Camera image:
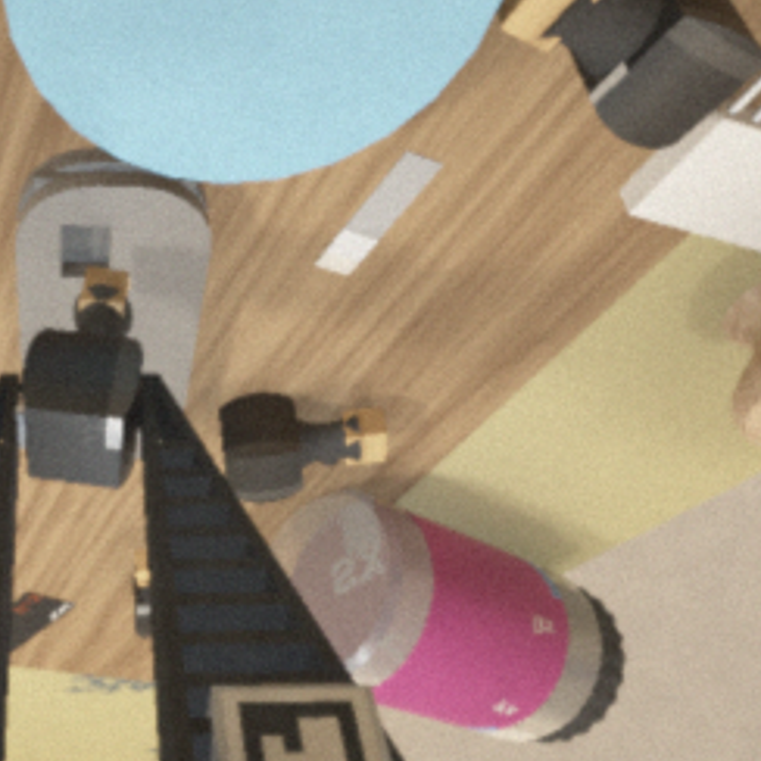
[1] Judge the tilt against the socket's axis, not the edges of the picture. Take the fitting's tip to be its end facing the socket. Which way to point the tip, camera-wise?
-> Toward the camera.
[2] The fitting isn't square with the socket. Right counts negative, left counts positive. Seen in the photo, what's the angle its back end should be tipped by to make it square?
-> -9°
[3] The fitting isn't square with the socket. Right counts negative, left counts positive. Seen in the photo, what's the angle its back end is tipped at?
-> 9°
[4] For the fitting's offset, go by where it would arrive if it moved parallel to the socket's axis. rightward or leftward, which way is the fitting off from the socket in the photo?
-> rightward
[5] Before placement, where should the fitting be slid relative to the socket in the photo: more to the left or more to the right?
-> It should be slid more to the left.
